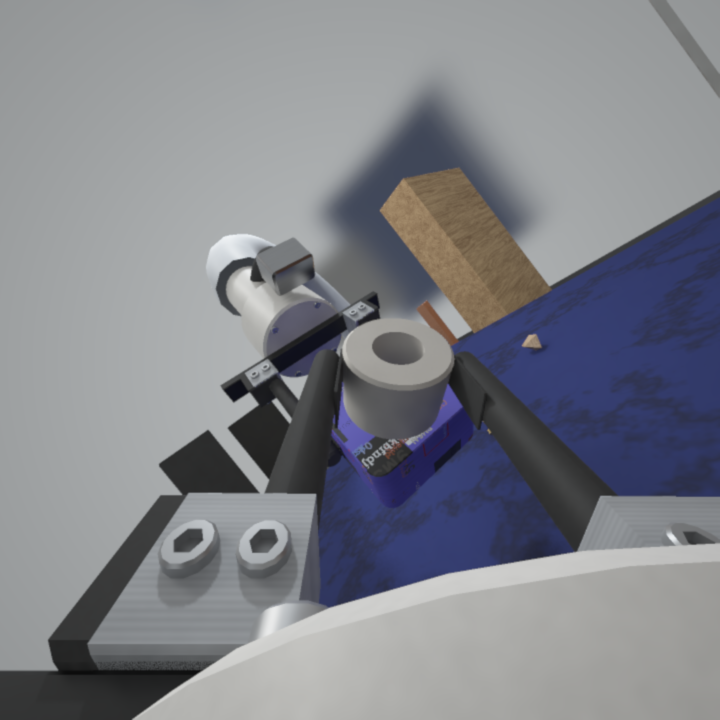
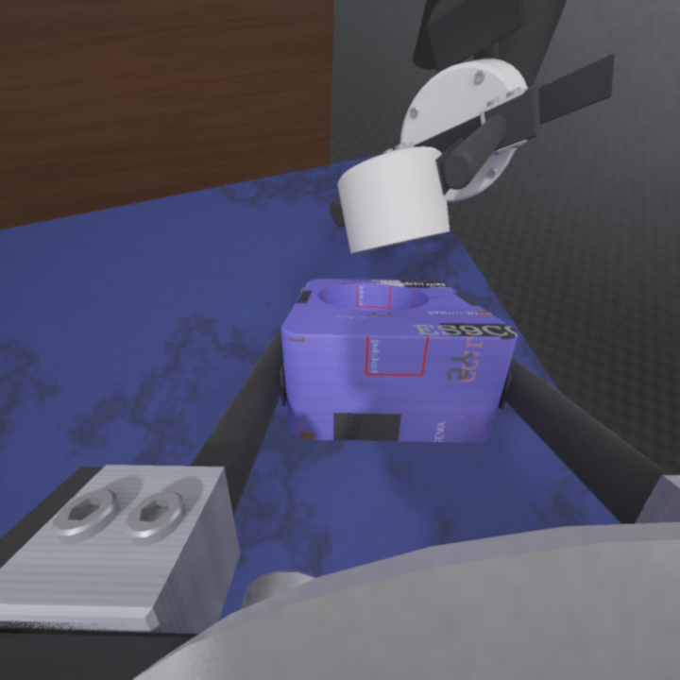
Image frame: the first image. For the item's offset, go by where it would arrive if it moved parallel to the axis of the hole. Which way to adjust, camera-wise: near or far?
Far.

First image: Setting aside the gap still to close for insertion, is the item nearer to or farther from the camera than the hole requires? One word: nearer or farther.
nearer

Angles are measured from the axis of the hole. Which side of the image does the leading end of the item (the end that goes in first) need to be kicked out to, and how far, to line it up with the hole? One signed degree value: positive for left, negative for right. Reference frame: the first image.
-15°
